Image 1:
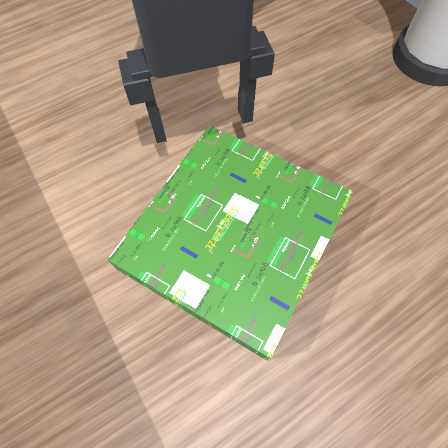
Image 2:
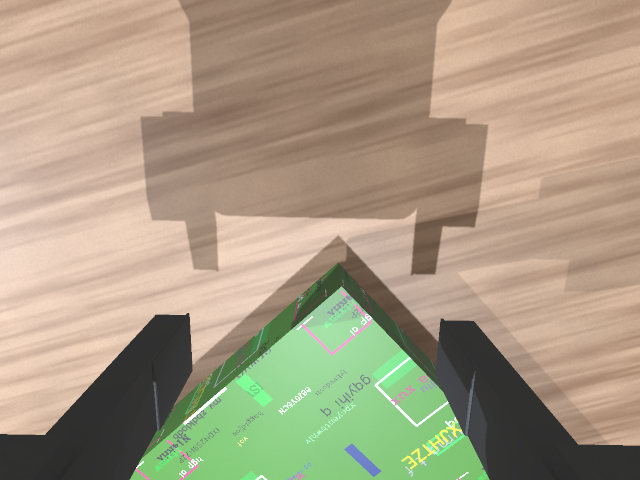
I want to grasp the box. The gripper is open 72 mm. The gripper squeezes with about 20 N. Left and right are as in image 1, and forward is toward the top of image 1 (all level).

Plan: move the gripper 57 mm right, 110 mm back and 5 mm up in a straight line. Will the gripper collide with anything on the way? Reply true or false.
false
